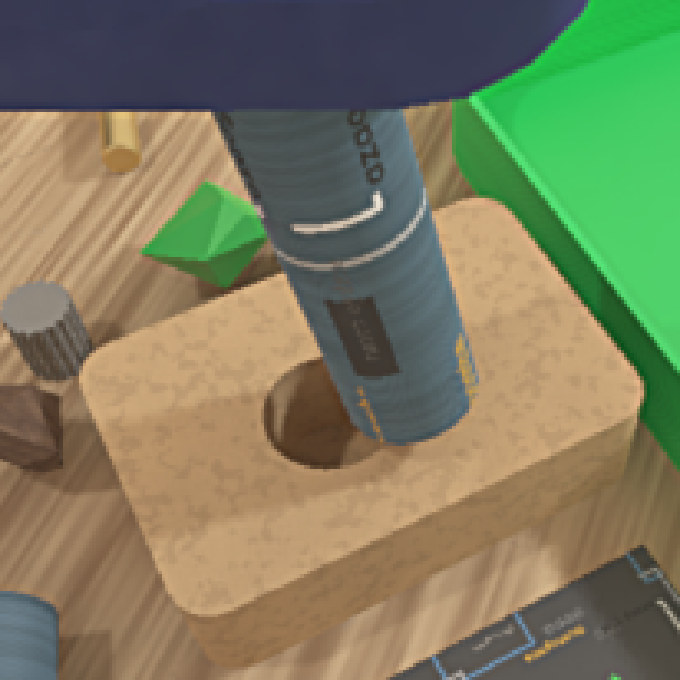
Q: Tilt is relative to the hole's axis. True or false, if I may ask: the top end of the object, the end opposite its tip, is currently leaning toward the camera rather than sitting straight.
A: False
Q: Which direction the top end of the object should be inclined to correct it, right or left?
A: It should be inclined to the right.
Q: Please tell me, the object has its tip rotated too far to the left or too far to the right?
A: Too far to the right.
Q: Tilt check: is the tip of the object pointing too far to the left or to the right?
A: right
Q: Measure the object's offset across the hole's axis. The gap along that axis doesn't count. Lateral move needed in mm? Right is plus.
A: -19 mm
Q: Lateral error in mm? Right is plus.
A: 19 mm
